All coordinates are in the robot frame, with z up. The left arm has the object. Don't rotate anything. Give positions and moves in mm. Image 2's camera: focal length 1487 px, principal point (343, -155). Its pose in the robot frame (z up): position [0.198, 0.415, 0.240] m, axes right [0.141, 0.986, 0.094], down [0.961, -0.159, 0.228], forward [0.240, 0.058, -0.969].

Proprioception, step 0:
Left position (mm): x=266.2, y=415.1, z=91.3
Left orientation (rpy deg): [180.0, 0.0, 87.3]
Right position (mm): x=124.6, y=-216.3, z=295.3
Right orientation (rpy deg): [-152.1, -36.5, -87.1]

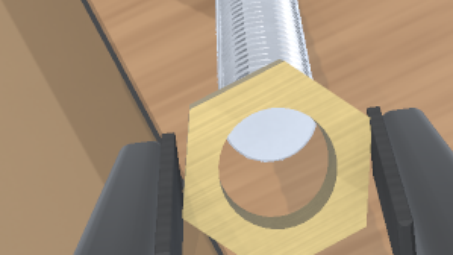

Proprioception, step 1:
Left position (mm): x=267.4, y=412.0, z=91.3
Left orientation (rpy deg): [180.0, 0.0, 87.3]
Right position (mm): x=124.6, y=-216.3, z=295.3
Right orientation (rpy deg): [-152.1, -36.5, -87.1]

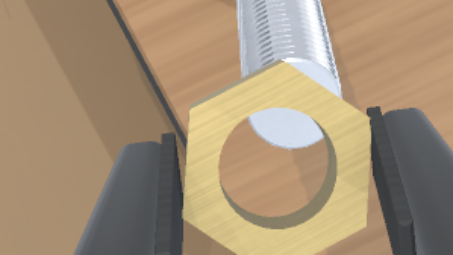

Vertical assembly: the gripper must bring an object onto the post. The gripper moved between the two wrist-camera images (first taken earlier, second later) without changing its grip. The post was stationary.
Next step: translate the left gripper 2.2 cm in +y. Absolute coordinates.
x=267.4, y=434.0, z=91.3

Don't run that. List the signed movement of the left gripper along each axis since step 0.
x=1.2, y=-3.1, z=0.0

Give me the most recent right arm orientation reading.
[-152.1, -36.5, -87.1]
